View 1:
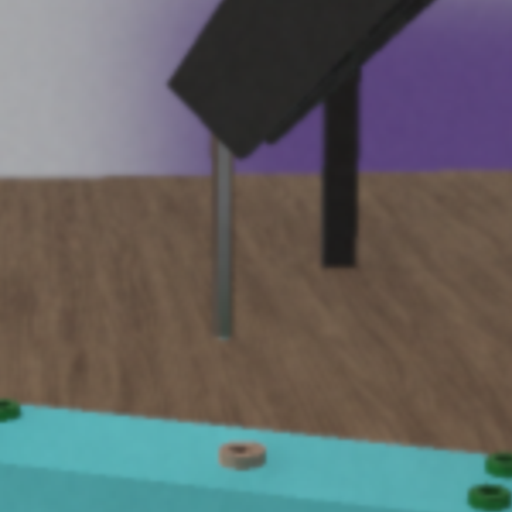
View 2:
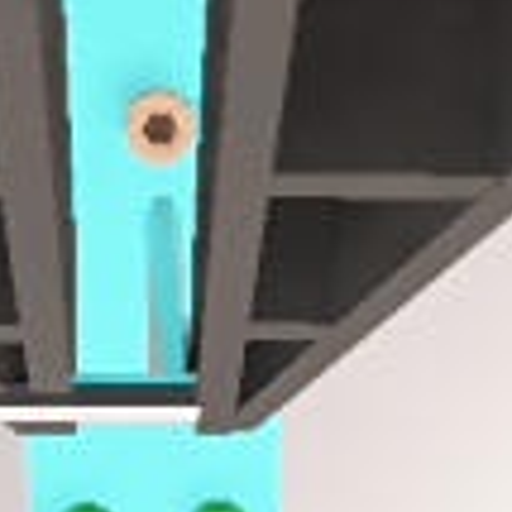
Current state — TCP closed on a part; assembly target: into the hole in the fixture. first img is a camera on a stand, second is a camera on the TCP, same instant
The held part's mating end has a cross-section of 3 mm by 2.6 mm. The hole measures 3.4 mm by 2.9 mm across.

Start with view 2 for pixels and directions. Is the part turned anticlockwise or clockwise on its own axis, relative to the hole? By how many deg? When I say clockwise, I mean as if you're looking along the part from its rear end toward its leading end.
Hard to tell from this view: probably between 6° clockwise and 28° anticlockwise. I'd look again from closer, or from another side.

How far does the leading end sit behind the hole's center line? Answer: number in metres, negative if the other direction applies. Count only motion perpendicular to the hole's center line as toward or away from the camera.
0.0027

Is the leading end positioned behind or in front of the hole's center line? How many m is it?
behind, 0.0027 m

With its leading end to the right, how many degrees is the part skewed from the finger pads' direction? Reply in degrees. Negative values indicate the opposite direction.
0
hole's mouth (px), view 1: (242, 448)
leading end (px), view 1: (223, 335)
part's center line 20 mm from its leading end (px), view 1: (222, 187)
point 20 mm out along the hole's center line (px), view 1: (242, 306)
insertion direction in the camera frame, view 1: [-0.02, 0.95, 0.32]
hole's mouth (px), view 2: (159, 128)
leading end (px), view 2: (162, 211)
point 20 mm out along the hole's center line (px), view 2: (162, 195)
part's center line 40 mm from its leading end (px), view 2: (173, 395)
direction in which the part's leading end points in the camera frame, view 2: [-0.05, -0.48, 0.87]
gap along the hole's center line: 0.0158 m
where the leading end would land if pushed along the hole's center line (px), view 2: (160, 158)
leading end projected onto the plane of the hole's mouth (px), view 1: (223, 446)

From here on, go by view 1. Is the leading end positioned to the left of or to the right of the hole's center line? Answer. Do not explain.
left

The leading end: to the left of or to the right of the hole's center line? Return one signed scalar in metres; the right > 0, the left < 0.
-0.0026

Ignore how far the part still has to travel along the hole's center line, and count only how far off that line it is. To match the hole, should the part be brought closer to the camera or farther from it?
Closer

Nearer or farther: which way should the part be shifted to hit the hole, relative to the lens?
Nearer
